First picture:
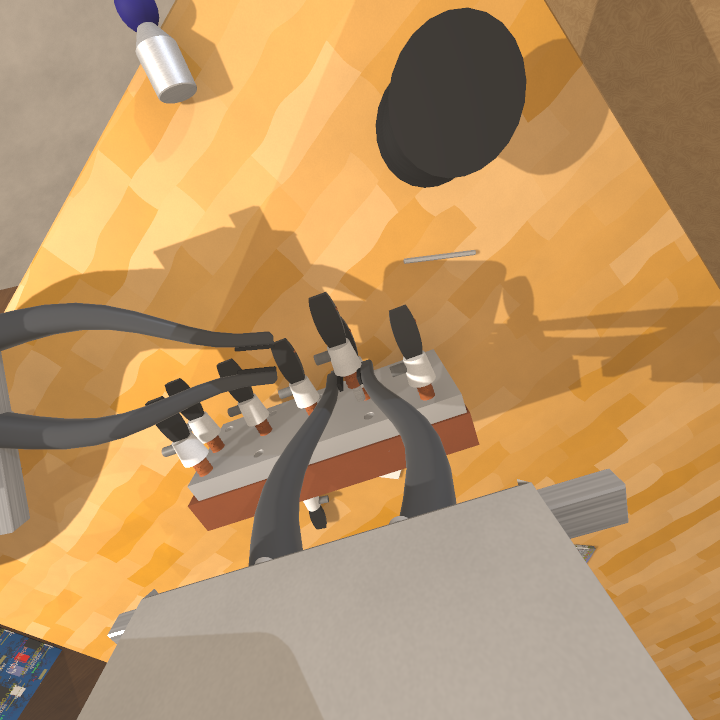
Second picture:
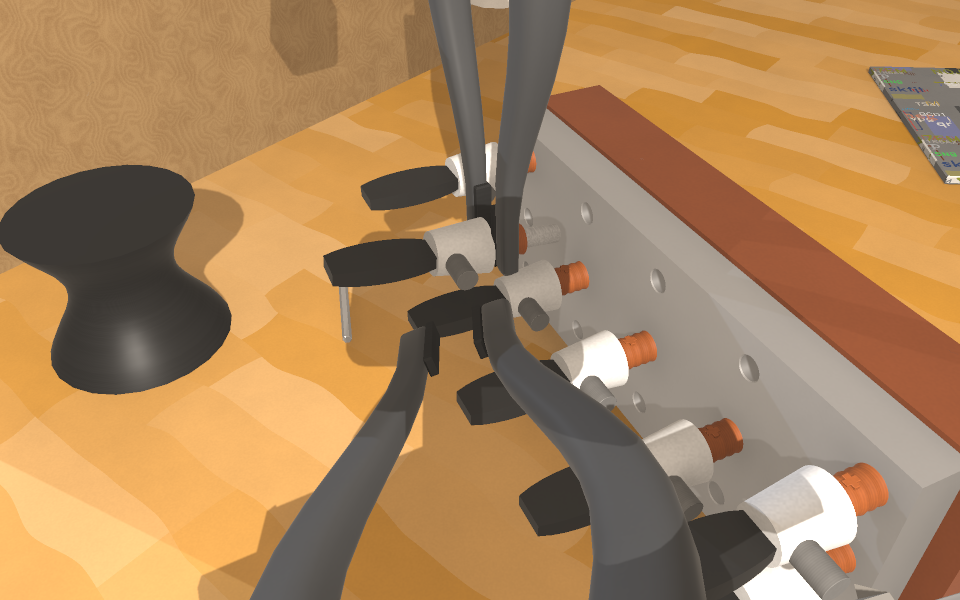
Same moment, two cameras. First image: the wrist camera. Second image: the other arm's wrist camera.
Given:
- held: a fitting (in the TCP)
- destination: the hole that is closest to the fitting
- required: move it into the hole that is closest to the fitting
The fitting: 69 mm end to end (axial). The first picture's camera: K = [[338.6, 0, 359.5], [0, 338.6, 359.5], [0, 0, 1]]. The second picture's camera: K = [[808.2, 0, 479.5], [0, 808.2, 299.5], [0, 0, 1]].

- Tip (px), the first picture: (361, 399)
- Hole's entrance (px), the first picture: (368, 415)
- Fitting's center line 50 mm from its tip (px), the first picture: (331, 328)
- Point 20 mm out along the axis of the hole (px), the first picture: (357, 389)
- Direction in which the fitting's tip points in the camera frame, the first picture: [0.33, 0.81, 0.48]
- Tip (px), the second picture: (556, 233)
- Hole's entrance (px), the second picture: (586, 213)
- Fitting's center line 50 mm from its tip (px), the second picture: (397, 259)
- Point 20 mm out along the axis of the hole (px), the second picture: (527, 229)
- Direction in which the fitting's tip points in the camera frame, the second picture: [0.92, -0.18, 0.36]
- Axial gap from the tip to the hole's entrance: 10.6 mm
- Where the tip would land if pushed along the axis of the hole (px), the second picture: (587, 224)
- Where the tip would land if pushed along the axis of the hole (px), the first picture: (367, 413)
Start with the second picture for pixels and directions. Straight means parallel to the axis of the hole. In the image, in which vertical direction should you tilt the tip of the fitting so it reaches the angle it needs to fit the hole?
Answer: Up
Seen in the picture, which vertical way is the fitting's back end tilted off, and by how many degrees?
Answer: Up, 5°
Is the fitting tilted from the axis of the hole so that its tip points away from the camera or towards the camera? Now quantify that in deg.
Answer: Away, 2 deg
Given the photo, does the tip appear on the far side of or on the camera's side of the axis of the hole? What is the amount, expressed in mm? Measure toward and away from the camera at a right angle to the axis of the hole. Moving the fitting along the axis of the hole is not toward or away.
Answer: Far side, 1.6 mm
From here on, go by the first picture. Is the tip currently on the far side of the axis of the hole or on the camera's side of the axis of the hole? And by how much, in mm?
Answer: Far side, 3.7 mm
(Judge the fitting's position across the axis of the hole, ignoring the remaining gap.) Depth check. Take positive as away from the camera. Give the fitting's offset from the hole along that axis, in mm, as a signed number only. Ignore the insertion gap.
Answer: +3.7
